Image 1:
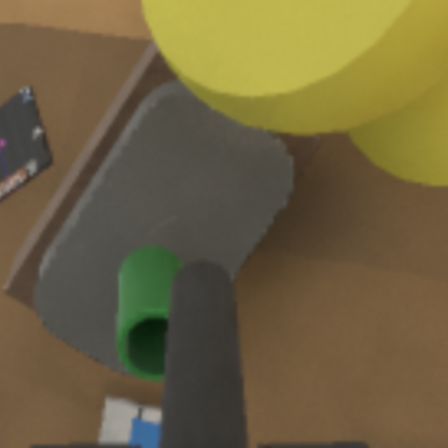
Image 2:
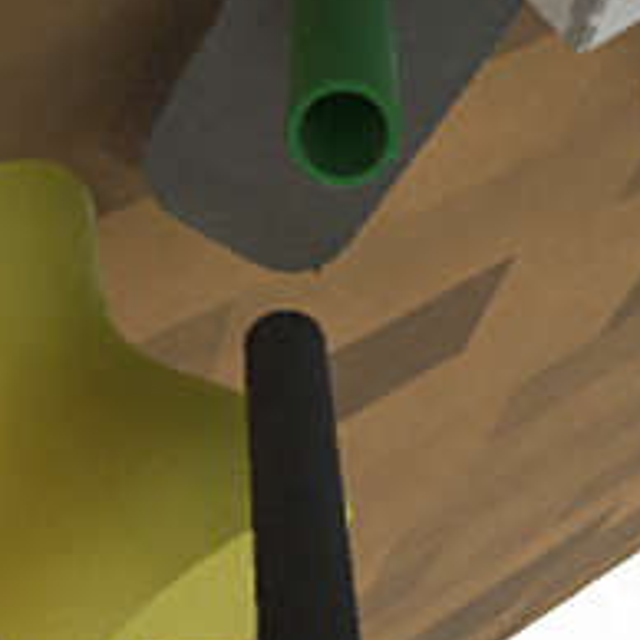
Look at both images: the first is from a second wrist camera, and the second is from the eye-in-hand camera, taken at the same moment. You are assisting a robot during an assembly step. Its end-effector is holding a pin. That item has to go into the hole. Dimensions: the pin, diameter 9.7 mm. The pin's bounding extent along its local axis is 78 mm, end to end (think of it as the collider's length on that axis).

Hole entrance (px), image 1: [156, 345]
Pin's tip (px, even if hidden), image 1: [202, 289]
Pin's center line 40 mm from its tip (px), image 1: [203, 424]
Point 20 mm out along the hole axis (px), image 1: [159, 401]
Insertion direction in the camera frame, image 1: [0.01, -0.24, 0.97]
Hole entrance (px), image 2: [343, 134]
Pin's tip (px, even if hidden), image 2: [284, 341]
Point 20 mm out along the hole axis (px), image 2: [344, 221]
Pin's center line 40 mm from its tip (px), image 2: [303, 568]
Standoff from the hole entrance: 17.2 mm
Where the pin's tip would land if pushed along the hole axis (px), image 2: [287, 263]
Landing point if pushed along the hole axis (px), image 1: [195, 251]
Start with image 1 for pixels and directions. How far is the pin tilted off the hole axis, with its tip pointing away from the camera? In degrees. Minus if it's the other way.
0
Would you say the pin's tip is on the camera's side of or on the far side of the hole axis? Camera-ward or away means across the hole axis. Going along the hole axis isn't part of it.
Camera's side
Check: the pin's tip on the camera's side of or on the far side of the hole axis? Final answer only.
Camera's side
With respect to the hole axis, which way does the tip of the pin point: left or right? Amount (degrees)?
Right, 4°
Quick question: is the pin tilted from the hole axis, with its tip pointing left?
No
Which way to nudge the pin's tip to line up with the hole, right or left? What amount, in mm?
Left, 8.4 mm
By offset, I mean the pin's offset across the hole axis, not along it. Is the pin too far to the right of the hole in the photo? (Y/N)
Y
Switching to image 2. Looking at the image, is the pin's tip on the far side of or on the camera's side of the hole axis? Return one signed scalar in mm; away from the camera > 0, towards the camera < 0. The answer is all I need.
17.0
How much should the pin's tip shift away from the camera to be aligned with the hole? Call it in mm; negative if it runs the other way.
-17.0
